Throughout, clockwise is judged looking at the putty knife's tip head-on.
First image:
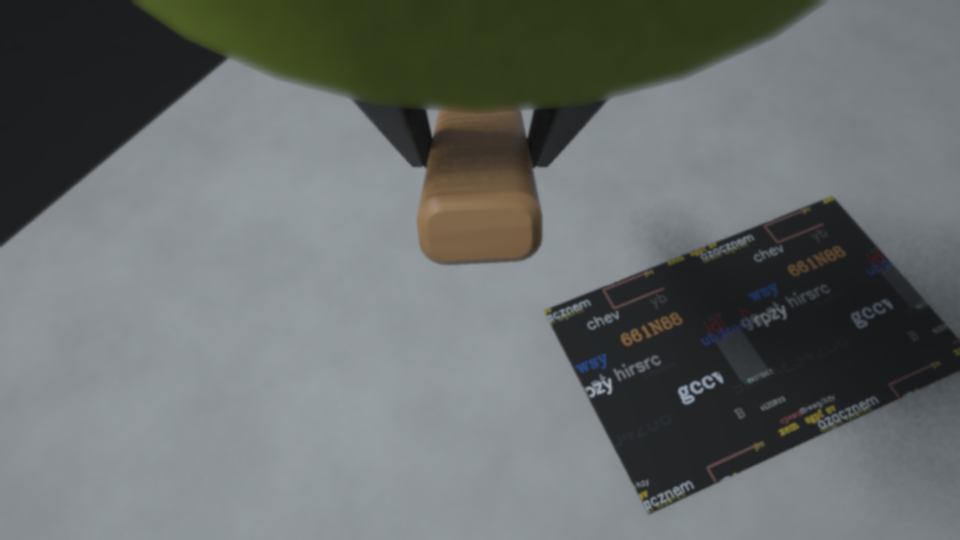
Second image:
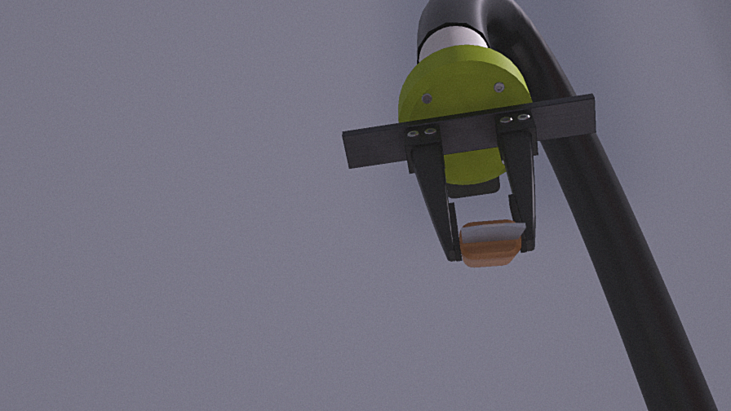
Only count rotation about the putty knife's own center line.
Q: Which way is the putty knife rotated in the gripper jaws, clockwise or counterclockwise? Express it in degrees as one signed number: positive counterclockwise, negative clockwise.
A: -3
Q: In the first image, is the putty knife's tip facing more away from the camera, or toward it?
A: Away
